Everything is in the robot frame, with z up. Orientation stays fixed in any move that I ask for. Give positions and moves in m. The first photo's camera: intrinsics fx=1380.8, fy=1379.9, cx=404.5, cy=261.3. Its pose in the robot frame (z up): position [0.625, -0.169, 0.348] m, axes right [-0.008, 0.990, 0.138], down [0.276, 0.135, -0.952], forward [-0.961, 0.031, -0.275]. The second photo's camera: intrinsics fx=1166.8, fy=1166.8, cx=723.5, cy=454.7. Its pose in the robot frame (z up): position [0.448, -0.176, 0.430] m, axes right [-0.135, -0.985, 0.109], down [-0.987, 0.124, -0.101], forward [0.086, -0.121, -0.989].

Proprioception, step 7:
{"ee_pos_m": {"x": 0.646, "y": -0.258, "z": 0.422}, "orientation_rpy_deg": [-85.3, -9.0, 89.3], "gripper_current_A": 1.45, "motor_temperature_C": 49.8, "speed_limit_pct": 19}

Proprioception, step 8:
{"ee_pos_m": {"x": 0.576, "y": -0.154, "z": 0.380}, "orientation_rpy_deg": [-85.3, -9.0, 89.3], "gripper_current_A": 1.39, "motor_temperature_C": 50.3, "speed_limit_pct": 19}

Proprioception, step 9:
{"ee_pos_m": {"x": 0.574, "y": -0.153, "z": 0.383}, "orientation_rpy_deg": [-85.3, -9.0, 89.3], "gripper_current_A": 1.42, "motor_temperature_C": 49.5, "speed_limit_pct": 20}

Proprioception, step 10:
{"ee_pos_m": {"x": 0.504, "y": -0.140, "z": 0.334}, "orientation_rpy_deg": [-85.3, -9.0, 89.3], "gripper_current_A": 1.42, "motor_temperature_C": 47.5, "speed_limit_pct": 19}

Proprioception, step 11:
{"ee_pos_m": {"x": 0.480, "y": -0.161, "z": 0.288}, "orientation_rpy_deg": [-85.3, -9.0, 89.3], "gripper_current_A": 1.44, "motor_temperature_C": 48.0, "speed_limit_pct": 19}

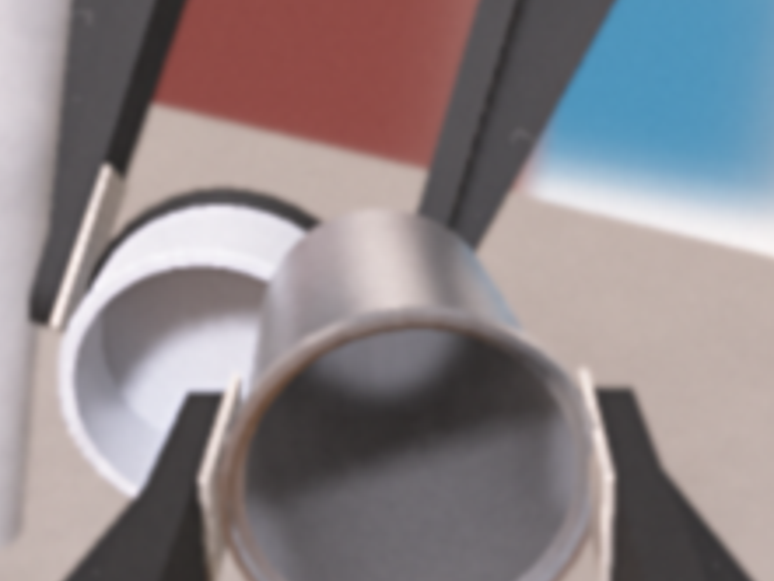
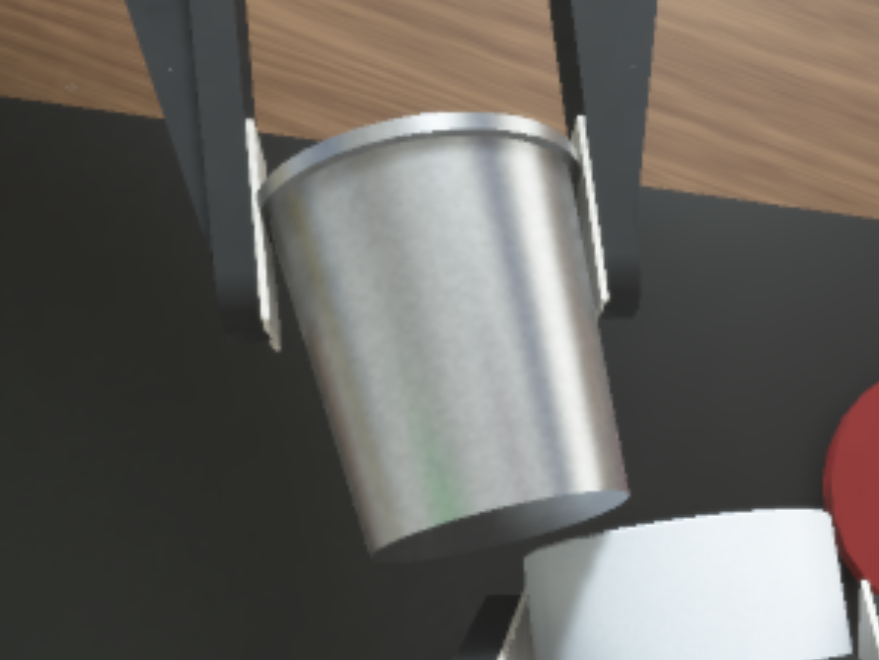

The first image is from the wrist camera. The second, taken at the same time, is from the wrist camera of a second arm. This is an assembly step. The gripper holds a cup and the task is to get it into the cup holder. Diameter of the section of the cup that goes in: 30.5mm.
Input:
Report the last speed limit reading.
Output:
19%
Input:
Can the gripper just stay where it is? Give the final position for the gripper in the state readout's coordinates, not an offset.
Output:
{"x": 0.480, "y": -0.161, "z": 0.288}
